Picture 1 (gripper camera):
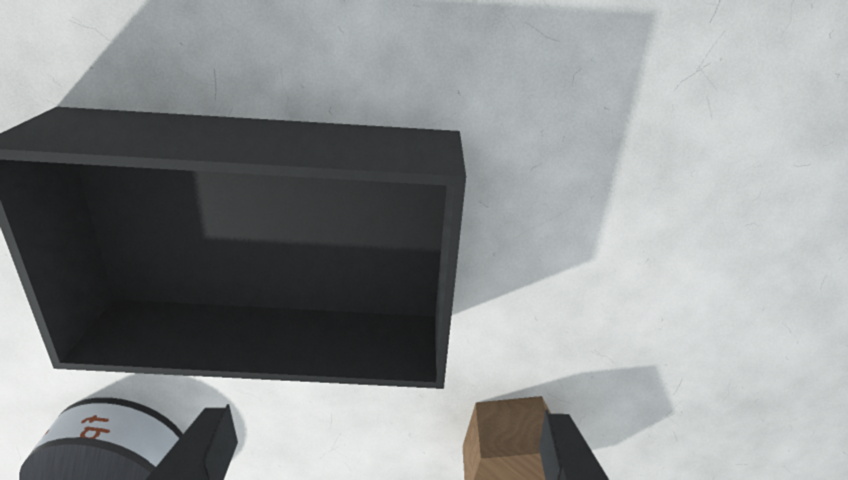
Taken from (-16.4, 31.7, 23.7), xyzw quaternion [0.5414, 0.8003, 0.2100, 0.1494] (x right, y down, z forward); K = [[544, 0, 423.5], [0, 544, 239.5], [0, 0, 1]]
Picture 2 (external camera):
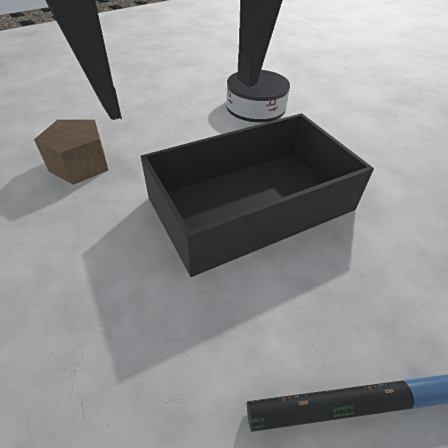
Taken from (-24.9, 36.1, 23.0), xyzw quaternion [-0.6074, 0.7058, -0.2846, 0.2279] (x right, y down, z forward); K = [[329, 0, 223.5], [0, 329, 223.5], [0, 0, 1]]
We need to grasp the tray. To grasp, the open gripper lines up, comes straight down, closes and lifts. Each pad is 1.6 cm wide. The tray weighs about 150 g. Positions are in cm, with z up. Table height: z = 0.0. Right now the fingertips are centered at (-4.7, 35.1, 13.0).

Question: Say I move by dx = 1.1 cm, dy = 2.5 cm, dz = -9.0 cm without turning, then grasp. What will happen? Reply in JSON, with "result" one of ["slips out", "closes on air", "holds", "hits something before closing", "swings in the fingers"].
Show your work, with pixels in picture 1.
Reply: Open fingertips: (349, 294) and (546, 297)
Their height above the table: 4.1 cm
Way in: clear.
The fingers overlap it by 1.1 cm from their tips.
Width at the pads: 0.4 cm
Once gripped, the pads press on it head-on.
Weight: about 150 g
Center of mass: (259, 242), 8.8 cm horizontally from the middle of where it's gripped
The pads can hold that.
Answer: {"result": "holds"}
